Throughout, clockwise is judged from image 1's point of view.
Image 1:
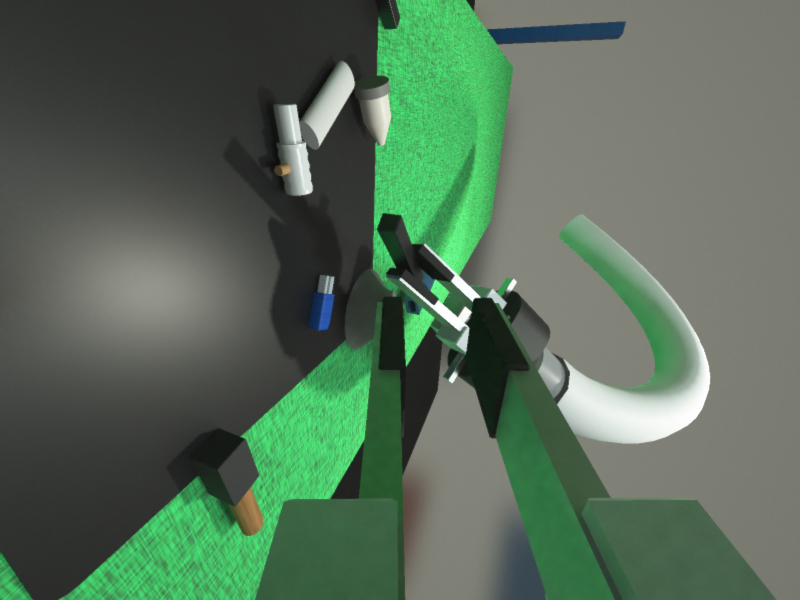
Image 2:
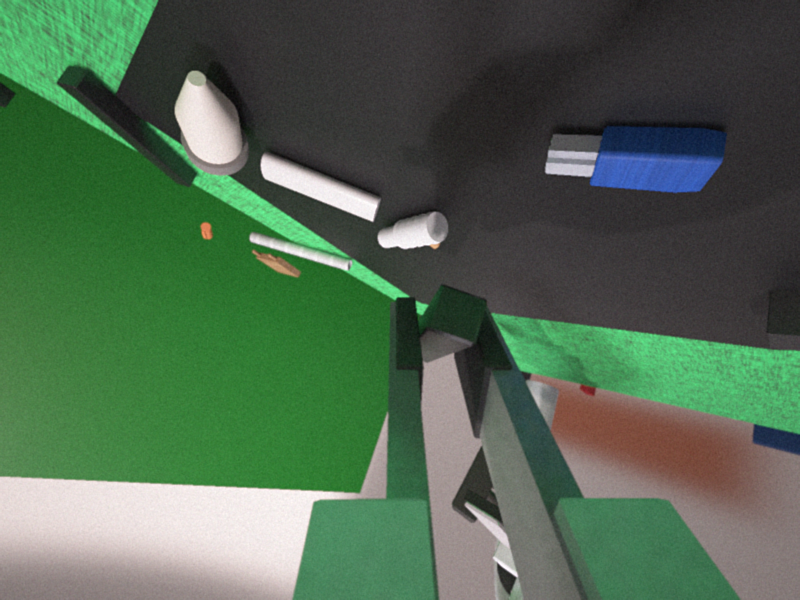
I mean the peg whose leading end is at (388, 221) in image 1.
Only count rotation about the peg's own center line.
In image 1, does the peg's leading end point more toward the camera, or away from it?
Toward
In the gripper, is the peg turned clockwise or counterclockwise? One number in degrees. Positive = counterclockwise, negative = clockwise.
19
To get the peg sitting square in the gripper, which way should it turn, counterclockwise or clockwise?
Clockwise
